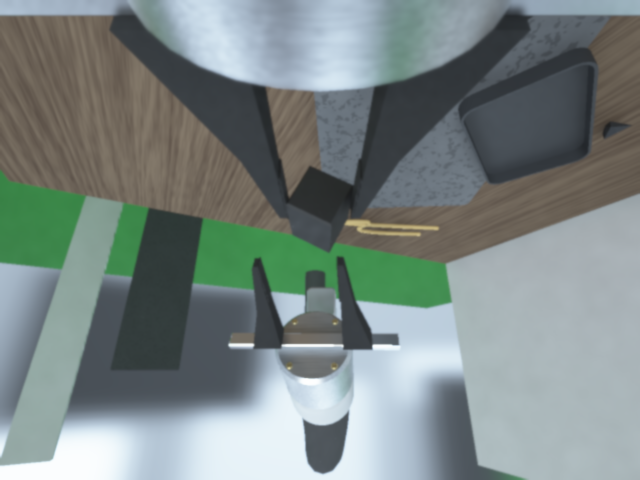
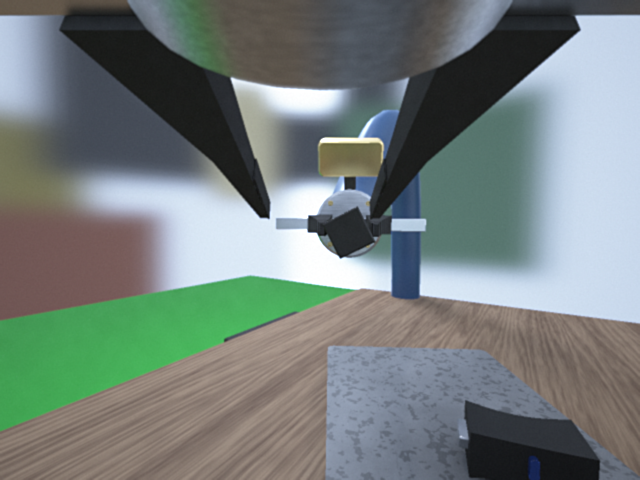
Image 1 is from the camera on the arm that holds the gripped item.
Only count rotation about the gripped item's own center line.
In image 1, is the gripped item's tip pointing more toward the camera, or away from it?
Away
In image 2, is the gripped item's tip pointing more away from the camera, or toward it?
Toward
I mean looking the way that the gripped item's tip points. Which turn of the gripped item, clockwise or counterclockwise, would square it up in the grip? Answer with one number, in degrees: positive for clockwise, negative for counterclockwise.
-28
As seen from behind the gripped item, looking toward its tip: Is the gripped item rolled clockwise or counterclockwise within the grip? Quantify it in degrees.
28 degrees clockwise
